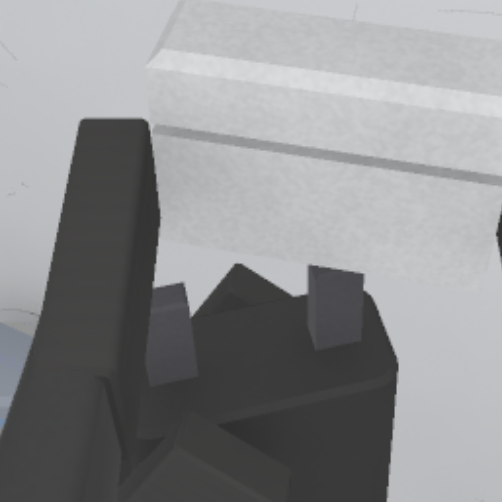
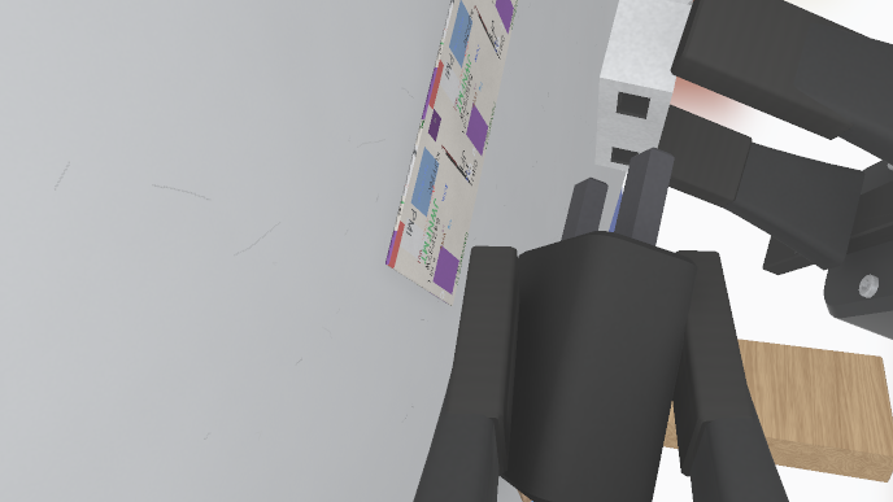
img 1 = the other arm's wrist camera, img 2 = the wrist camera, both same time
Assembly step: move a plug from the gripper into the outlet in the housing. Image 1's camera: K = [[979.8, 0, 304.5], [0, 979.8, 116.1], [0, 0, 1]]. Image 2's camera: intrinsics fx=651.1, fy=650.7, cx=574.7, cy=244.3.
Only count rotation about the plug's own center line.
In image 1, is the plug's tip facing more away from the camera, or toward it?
toward
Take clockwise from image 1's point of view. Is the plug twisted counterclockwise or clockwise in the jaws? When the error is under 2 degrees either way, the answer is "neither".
counterclockwise
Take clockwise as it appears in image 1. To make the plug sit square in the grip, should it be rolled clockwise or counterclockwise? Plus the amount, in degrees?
clockwise, 22.4 degrees
